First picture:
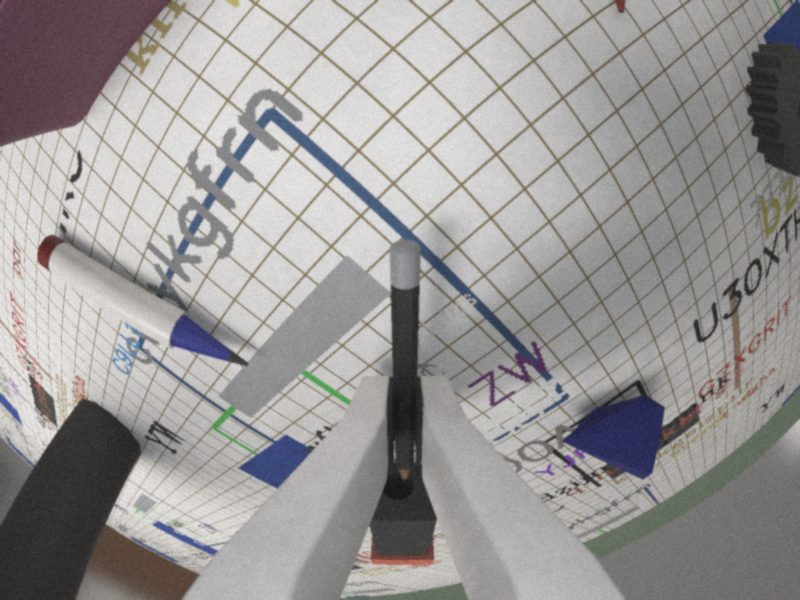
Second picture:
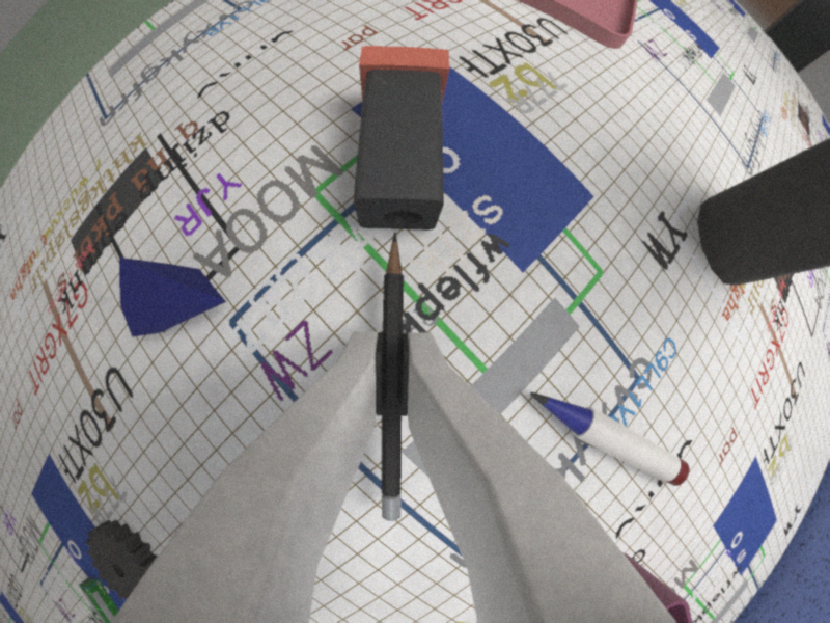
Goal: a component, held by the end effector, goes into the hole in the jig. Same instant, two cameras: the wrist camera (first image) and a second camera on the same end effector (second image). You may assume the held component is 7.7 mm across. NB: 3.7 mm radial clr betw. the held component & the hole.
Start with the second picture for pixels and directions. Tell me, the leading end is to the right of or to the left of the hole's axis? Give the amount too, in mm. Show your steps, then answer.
Leading end at (395, 232), hole at (403, 218)
Gap along the axis ≈ 6.2 mm
Pushed straight in, it lands at (395, 217)
Its miss has a component of 8.1 px to the left
Scale that way ≈ 2.54 px/mm
Offset = 8.1 / 2.54 = 3.2 mm
Answer: Left, 3.2 mm
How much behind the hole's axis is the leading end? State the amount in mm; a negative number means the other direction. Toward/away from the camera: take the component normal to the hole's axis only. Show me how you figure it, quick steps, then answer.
The second picture: leading end at (395, 232), hole at (403, 218)
The first picture: leading end at (404, 481), hole at (397, 486)
Let g be the gap along the axis, d the offset away from the second picture's camera, and s the offset to the right in the second picture
s ≈ -3.2 mm
In the second picture it looks 5.6 mm out along the axis: 0.93 g + 0.36 d = 5.6
In the first picture it looks 2.2 mm out along the axis: 0.46 g + 0.89 d + 0.02 s = 2.2
Solving: g = 6.3 mm, d = -0.7 mm
Answer: -0.7
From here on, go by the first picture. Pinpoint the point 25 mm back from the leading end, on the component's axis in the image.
(404, 453)
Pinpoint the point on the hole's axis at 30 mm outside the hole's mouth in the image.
(397, 453)
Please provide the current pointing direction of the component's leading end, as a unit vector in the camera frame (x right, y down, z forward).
[0.01, 0.86, 0.51]
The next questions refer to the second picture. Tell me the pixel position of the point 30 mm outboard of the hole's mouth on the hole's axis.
(401, 293)
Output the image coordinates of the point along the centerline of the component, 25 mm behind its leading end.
(393, 296)
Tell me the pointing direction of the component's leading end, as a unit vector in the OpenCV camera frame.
[0.01, -0.99, 0.10]
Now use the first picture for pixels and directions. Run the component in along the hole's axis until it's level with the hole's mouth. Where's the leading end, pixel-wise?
(404, 487)
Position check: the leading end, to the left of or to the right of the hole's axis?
Right
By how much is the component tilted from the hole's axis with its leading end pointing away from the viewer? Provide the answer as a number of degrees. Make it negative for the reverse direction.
0
